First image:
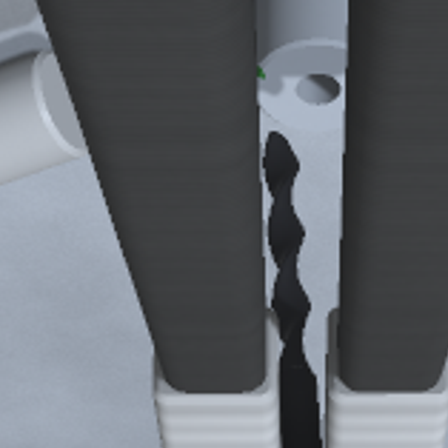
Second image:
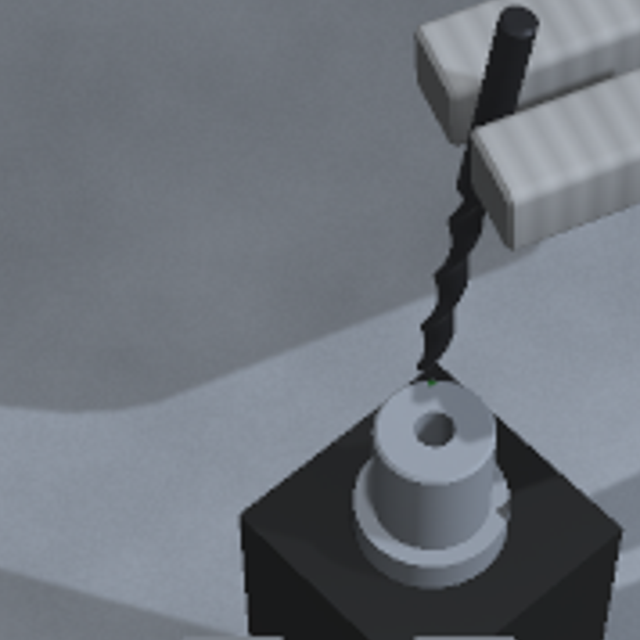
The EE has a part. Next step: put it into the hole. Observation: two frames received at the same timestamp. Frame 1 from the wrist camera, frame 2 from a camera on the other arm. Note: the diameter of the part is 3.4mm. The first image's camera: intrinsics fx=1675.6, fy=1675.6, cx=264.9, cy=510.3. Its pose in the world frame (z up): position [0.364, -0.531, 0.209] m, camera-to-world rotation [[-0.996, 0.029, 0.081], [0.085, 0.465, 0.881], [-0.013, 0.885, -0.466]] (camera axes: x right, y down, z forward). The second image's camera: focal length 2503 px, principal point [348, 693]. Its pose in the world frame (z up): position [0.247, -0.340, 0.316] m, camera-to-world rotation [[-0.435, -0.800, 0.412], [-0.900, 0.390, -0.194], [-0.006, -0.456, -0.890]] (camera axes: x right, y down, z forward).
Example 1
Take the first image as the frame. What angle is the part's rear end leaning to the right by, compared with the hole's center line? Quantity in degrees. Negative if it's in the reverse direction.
3.4
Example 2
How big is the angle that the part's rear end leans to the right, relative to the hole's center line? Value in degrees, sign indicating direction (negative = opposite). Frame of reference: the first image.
3.4
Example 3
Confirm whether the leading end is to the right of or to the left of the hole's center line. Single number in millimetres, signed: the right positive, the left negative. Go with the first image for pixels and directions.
-4
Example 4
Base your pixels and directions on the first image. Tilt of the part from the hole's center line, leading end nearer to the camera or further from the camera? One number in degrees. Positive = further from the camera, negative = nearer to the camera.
6.4
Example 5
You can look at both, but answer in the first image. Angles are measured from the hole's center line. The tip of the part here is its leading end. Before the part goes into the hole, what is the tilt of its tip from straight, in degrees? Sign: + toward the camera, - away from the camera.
-6.4°
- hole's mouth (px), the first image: [318, 89]
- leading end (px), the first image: [279, 142]
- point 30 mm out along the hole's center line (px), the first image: [318, 353]
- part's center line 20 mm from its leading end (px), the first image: [291, 305]
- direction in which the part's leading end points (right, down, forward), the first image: [-0.04, -0.83, 0.56]
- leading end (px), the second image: [428, 361]
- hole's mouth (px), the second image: [434, 429]
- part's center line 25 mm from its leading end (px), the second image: [468, 209]
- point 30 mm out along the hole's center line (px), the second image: [442, 250]
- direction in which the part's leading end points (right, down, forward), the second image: [-0.12, 0.44, 0.89]
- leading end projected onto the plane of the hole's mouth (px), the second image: [427, 400]
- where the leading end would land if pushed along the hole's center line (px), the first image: [280, 84]
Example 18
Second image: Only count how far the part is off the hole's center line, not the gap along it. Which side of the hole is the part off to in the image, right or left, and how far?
Left, 1 mm
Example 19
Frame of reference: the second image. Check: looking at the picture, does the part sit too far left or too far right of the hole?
Too far left
